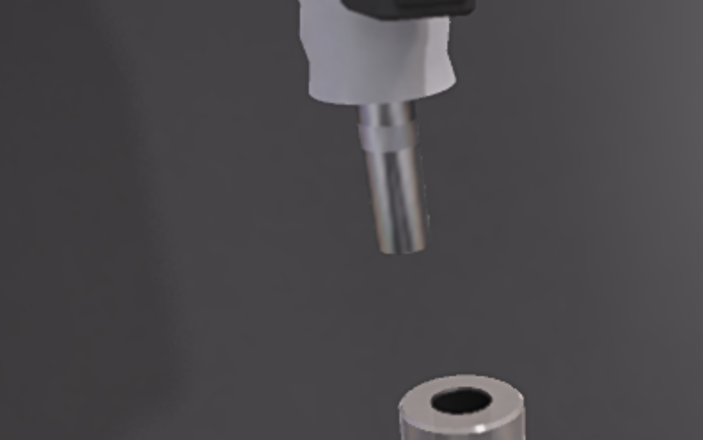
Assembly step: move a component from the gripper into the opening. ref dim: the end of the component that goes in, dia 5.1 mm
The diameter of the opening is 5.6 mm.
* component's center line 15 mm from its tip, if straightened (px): x=389, y=74

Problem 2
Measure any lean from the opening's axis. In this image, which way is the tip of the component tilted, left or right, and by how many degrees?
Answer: Right, 3 degrees

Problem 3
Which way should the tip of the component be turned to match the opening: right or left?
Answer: Left
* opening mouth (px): x=461, y=400
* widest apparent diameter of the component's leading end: 56 px
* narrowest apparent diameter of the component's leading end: 19 px

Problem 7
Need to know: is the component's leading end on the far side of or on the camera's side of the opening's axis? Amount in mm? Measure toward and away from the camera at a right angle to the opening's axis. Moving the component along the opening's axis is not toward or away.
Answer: far side, 1 mm

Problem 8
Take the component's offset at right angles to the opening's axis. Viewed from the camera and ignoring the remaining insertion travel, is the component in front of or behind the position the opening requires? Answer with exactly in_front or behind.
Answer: behind
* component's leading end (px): x=403, y=244

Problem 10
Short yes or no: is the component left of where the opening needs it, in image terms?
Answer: Yes

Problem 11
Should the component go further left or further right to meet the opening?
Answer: right
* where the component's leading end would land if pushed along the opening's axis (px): x=416, y=397
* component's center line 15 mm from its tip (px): x=381, y=75
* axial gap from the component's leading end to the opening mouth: 16 mm
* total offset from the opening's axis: 5 mm
